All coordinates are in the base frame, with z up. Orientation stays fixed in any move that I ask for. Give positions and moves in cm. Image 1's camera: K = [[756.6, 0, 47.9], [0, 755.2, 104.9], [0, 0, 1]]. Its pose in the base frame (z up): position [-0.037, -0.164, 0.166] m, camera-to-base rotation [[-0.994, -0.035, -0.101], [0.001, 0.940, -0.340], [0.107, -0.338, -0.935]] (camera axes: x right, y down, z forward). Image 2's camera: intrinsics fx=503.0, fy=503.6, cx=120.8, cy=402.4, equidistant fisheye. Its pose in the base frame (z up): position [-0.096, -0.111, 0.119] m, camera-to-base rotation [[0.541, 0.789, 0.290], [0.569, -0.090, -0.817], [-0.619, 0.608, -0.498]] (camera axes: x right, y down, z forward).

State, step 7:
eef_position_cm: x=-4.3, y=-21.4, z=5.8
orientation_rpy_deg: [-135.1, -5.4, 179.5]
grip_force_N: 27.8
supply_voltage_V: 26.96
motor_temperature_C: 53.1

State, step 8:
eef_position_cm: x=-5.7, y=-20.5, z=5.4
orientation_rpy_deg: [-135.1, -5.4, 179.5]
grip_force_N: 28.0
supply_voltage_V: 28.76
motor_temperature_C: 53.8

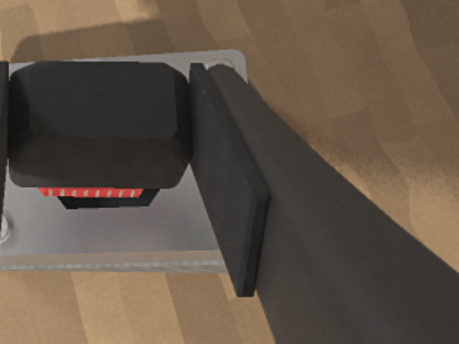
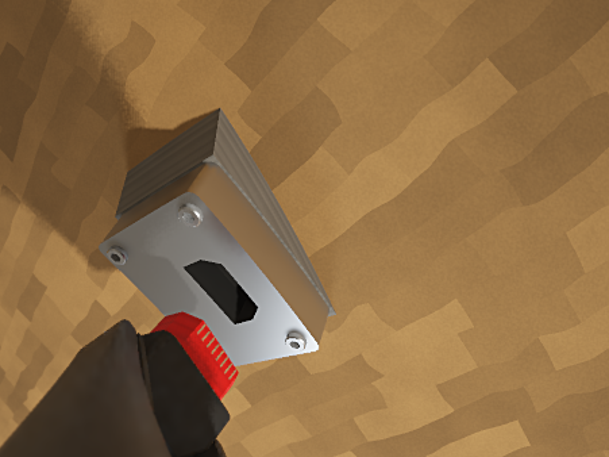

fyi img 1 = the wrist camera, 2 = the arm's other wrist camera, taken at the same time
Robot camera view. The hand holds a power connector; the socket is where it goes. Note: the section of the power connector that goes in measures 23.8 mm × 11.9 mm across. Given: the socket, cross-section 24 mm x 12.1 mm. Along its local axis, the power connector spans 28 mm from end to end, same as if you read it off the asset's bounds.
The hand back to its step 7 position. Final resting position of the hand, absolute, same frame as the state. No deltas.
x=-4.3, y=-21.4, z=5.8
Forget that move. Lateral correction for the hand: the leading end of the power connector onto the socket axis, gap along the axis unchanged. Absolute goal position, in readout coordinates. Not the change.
x=-5.8, y=-20.8, z=5.4
